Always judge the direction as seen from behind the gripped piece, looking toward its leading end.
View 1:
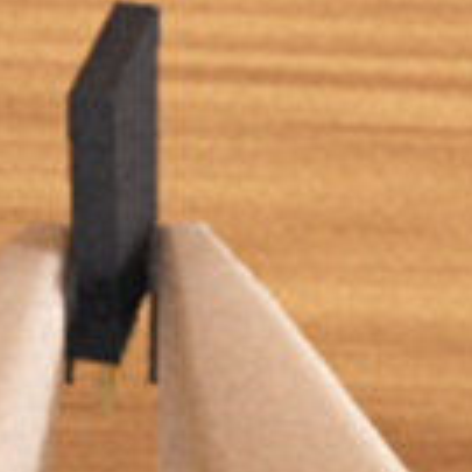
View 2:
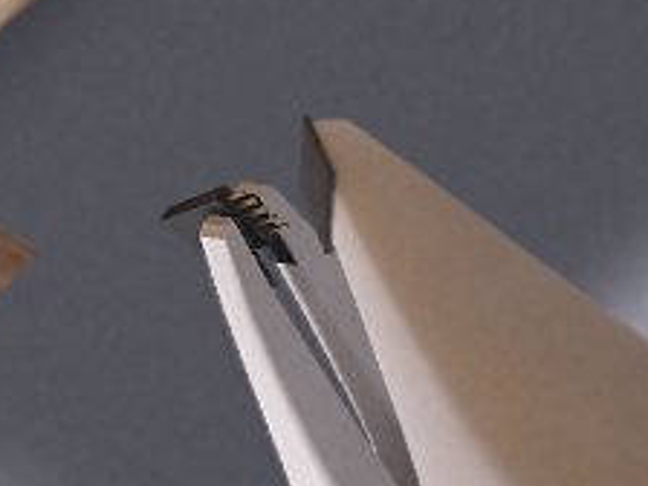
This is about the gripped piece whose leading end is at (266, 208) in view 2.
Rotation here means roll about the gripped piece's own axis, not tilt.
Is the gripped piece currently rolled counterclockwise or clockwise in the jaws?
clockwise
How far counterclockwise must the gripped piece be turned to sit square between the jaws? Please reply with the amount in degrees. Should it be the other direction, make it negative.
+13.2
